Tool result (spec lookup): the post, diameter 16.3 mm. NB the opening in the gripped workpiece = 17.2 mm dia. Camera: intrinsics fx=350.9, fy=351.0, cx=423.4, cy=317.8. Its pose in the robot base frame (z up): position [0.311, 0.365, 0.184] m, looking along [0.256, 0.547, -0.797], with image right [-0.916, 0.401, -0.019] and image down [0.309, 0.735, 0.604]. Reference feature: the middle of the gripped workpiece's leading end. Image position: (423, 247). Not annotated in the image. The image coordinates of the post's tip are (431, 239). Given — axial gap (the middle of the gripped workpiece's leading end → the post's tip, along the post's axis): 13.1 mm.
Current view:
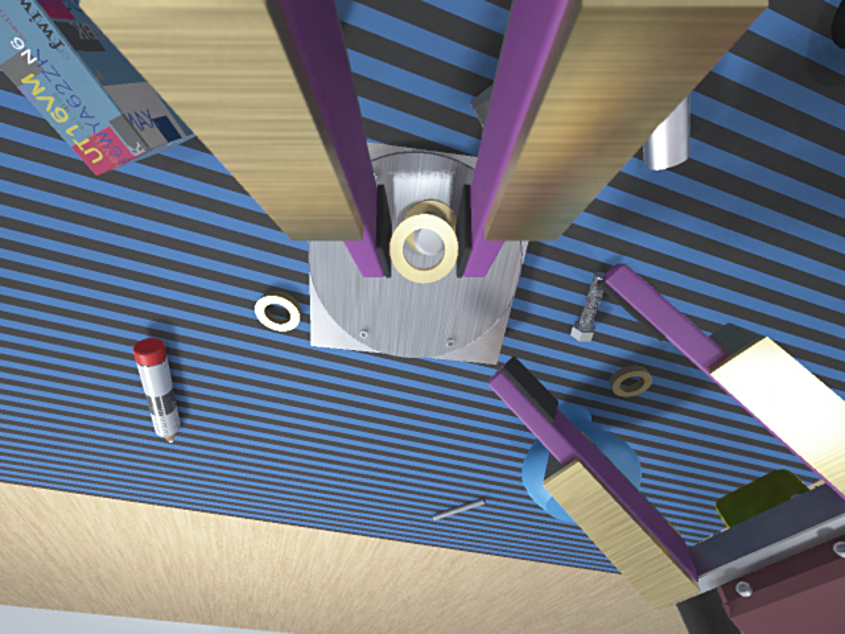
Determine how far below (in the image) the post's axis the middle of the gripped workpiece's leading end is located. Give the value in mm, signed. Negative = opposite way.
0.2

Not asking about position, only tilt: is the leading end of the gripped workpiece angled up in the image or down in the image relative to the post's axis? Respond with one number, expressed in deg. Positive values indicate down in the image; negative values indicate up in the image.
6

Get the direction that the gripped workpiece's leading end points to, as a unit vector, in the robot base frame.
[0.13, 0.25, -0.96]

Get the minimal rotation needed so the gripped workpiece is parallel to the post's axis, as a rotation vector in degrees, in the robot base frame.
[-6, 2, 0]

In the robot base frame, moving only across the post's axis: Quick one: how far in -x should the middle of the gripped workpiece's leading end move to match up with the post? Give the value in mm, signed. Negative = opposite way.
3.2

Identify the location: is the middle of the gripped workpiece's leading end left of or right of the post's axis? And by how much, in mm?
left, 3.4 mm

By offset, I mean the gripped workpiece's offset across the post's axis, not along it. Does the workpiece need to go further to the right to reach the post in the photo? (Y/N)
Y

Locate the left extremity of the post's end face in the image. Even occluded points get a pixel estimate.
(417, 239)

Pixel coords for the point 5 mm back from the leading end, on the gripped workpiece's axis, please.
(423, 249)

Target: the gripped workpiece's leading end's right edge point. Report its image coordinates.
(456, 247)

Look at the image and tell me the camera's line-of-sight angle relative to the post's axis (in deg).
14 degrees

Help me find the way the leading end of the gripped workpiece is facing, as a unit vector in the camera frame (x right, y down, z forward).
[0.00, -0.35, 0.94]

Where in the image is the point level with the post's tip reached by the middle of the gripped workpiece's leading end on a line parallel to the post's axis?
(423, 239)

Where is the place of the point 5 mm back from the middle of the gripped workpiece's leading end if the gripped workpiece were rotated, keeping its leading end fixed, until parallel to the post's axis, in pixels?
(423, 250)
